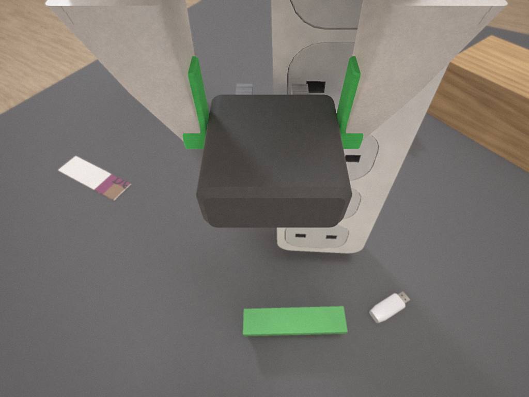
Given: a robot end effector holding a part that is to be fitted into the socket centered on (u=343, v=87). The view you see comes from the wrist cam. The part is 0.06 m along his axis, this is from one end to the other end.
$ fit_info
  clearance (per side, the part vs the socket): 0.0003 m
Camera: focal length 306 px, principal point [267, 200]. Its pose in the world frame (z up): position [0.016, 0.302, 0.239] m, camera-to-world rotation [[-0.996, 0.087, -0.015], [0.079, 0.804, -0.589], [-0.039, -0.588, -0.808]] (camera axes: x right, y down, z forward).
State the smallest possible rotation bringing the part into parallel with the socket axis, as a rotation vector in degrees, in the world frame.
[1, 0, -4]

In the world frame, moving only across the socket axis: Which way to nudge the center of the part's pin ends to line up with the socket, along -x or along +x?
-x

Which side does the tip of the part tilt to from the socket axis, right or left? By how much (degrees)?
4° left

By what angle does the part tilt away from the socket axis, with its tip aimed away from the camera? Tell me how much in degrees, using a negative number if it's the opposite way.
-1

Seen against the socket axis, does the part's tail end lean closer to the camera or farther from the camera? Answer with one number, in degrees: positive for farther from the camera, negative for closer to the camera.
1

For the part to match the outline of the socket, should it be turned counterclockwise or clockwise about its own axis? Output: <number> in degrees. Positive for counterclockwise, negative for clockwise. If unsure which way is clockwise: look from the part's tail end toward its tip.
2

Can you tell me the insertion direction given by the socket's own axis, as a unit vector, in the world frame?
[-0.15, -0.99, 0.00]

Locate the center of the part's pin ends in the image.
[272, 87]

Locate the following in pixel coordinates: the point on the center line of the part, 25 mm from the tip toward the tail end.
[272, 130]

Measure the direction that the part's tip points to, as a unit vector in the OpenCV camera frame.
[0.00, -0.82, 0.57]

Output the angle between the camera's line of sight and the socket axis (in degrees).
35

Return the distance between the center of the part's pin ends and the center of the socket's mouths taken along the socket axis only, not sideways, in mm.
1.2

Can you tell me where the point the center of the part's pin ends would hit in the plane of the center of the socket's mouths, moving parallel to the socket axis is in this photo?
[272, 85]
